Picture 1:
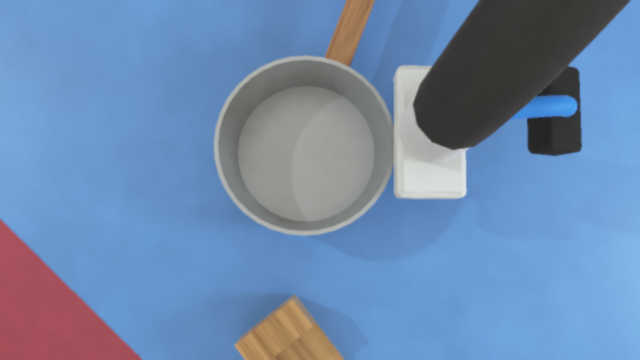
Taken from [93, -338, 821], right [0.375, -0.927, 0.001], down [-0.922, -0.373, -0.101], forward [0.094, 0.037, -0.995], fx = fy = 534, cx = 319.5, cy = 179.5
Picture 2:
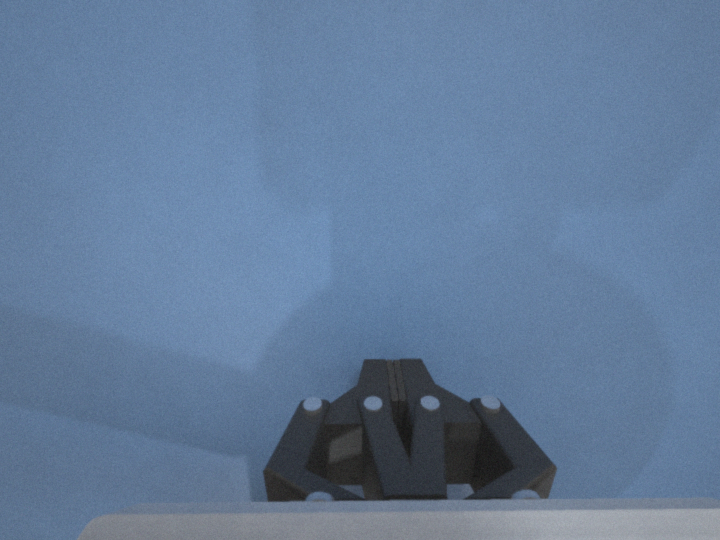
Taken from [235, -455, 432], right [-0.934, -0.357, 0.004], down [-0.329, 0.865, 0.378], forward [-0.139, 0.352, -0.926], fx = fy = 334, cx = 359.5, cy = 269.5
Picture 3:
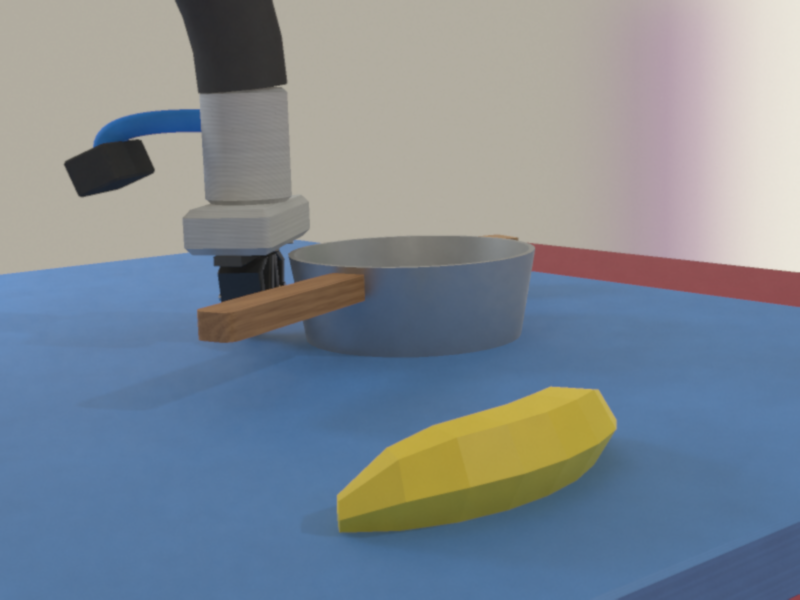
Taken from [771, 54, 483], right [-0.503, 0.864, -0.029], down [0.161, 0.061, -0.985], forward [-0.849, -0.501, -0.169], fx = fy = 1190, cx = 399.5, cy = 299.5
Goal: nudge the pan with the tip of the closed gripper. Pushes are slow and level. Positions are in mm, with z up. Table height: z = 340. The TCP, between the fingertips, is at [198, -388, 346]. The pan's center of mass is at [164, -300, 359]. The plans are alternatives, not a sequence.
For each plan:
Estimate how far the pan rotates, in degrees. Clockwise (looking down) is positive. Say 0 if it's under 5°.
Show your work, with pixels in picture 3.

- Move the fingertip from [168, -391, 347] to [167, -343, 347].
Center of mass: [406, 306]
Path: [279, 316] to [344, 320]
Looking along the push, its line passes 1 mm right of the center of mass.
That leaves almost no lever to turn it.
Answer: 0

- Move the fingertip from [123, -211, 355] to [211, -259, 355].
Center of mass: [406, 306]
Path: [570, 310] to [429, 331]
Looking along the push, its line passes 58 mm left of the center of mass.
Pushing on the left turns it clockwise.
Answer: 35
